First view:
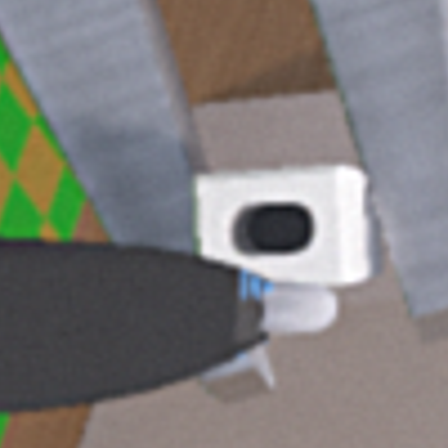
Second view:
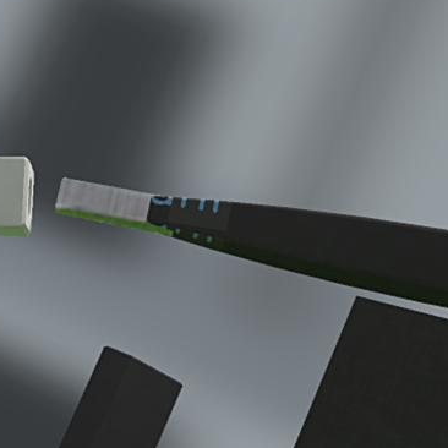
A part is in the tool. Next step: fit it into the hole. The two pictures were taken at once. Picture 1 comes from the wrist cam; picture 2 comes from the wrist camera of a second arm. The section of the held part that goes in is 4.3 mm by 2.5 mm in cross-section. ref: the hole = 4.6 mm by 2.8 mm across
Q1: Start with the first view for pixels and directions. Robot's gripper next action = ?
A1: Tilt the part's rear end 10° to the right, pivoting on its tip. Roll it 7° anticlockwise, as seen from its rear end. Move the part 1.6 mm to the left and 3.9 mm toward the top of the picture. Then slide it straight in.
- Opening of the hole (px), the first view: (269, 228)
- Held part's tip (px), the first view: (295, 305)
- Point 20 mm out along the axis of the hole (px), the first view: (224, 229)
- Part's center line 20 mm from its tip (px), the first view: (174, 312)
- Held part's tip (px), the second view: (59, 195)
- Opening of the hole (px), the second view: (29, 197)
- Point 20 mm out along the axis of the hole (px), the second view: (219, 203)
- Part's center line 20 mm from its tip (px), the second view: (242, 230)
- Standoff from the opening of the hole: 2.9 mm
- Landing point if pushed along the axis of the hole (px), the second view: (34, 194)
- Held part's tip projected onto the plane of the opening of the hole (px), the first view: (300, 304)

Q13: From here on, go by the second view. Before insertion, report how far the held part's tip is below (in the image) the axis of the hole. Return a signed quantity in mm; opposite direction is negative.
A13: -0.4
